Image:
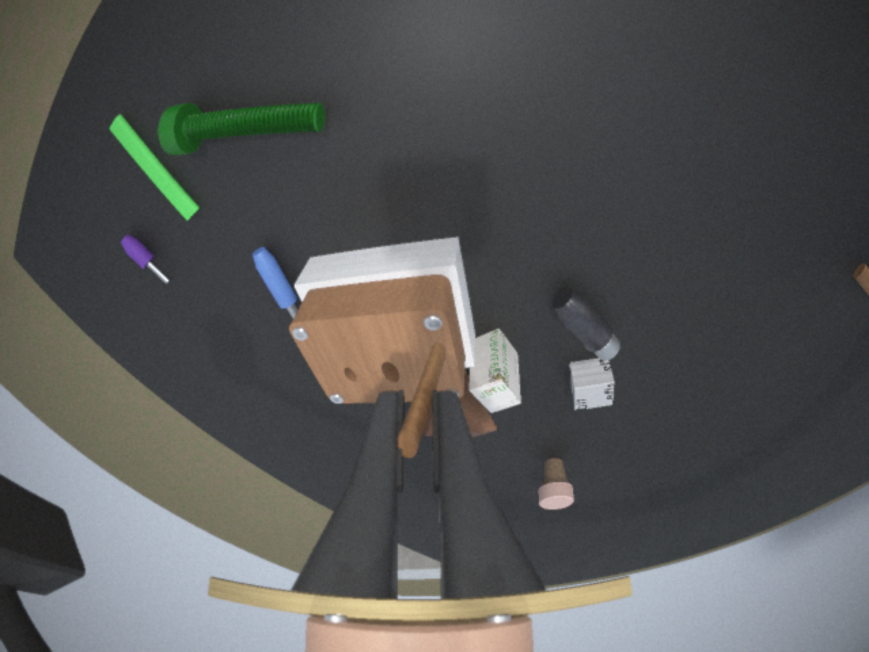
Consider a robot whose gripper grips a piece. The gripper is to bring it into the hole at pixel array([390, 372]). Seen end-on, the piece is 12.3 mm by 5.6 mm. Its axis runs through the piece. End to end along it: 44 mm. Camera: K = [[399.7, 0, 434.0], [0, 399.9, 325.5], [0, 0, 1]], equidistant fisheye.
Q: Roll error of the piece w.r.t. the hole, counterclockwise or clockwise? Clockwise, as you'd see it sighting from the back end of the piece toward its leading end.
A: clockwise
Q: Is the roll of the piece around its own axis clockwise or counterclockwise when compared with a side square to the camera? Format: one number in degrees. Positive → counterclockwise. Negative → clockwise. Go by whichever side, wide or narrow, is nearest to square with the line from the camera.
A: +13
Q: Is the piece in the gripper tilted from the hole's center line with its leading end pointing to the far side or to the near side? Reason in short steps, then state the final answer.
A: Leading end at [437, 355]
30 mm back along its center line: [419, 410]
If it were straight, that would be at [429, 423]
The difference has a component of 9.2 px to the near side
At about 1.76 px/mm, that's 9.2 / 1.76 = 5.2 mm
Its back end leans asin(5.2 / 30) = 10° that way, so its leading end points to the far side
So: far side
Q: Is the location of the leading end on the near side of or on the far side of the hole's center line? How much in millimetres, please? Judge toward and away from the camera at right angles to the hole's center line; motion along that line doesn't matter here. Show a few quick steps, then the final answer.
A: Leading end at [437, 355], hole at [390, 372]
Gap along the axis ≈ 12.1 mm
Pushed straight in, it lands at [440, 332]
Its miss has a component of 48.0 px to the near side
Scale that way ≈ 1.63 px/mm
Offset = 48.0 / 1.63 = 29.4 mm
So: near side, 29.4 mm
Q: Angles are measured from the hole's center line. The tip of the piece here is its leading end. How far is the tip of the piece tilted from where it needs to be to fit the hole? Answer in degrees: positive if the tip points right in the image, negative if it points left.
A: +8°
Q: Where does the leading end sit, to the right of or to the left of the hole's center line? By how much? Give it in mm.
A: right, 17.6 mm
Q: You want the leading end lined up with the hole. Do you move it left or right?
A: left
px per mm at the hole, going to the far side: 1.4
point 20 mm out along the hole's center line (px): [382, 409]
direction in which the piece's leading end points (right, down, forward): [0.20, -0.51, 0.84]
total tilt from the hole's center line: 13°
